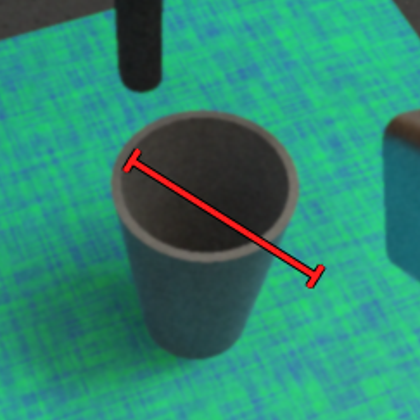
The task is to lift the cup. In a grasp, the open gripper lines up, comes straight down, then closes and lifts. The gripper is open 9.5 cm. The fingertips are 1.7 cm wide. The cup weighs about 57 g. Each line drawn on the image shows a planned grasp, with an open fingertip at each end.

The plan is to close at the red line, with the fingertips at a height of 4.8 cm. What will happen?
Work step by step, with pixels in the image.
Open fingertips: (131, 160) and (315, 276)
Way in: clear.
The fingers overlap it by 4.7 cm from their tips.
Width at the pads: 6.1 cm
Once gripped, the pads press on it about 20° from head-on.
Weight: about 57 g
Center of mass: (199, 257), 2.2 cm horizontally from the middle of where it's gripped
The pads can hold that.
Answer: It's held firmly, and lifts cleanly.
